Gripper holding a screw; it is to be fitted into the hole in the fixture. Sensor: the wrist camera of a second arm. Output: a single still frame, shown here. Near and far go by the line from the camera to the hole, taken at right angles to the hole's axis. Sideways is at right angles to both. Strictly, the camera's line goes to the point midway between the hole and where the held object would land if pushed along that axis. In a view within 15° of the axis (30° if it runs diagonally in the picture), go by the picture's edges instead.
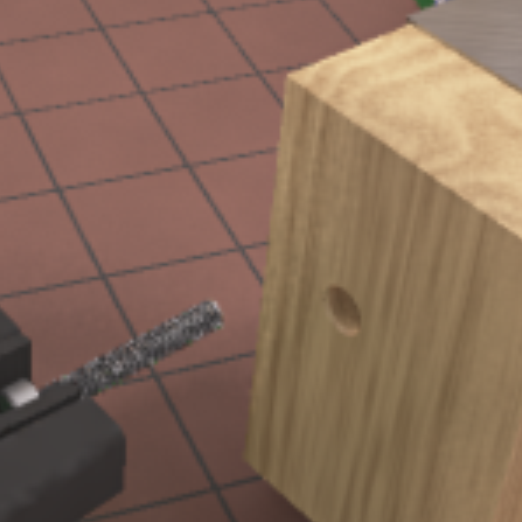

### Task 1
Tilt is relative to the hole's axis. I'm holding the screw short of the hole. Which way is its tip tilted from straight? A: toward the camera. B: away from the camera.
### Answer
A

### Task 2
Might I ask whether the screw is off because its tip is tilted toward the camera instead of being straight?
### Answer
Yes

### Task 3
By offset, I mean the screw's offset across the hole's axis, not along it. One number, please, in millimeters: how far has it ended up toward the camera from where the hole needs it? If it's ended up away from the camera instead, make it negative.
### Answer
-5.1 mm

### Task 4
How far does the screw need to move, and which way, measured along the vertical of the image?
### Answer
6.8 mm toward the bottom

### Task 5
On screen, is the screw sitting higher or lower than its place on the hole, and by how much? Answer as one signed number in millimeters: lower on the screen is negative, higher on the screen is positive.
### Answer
+6.8 mm
